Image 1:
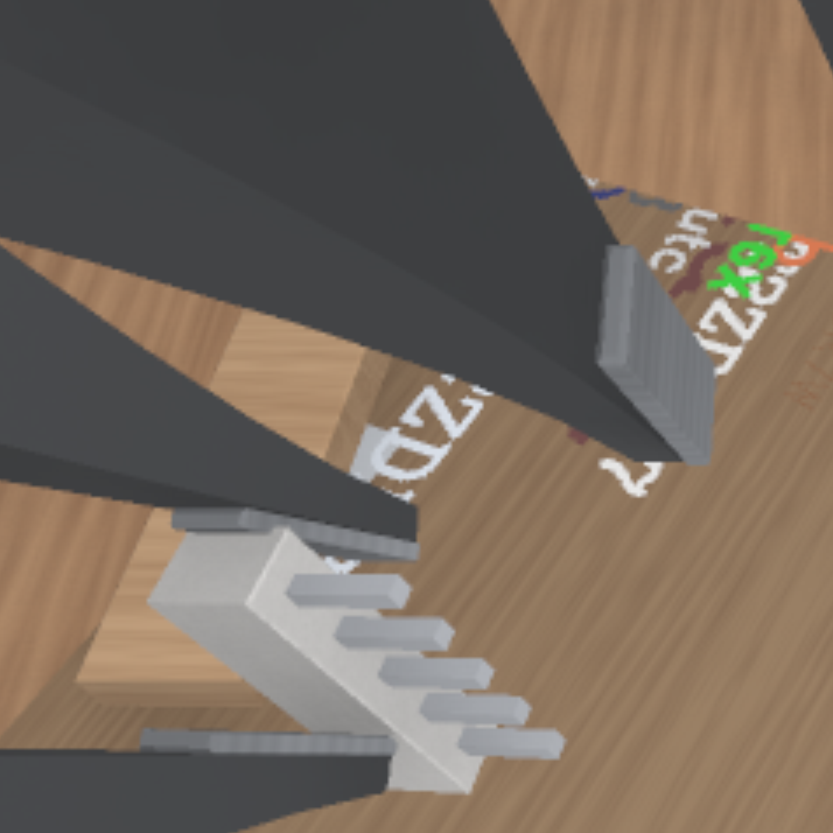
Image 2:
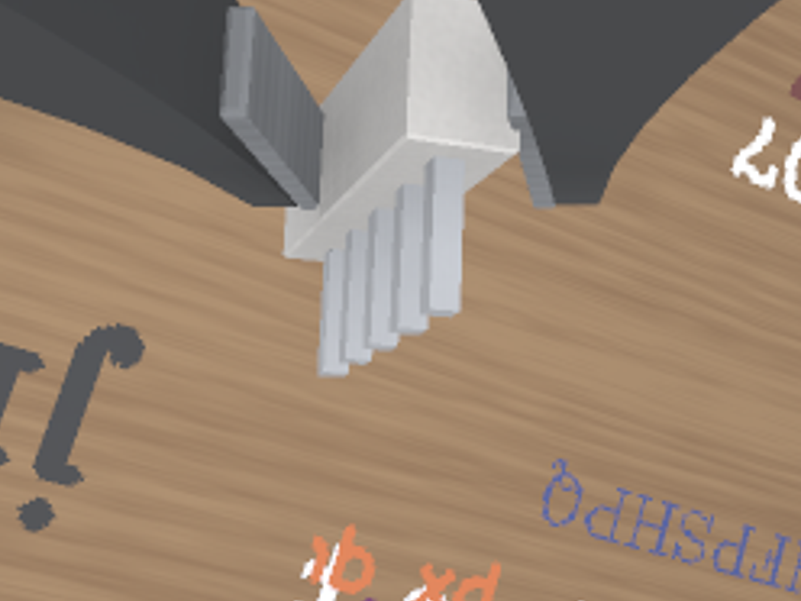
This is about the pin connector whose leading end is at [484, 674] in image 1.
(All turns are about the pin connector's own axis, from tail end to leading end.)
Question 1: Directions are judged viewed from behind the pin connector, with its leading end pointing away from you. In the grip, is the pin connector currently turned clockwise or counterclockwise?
counterclockwise
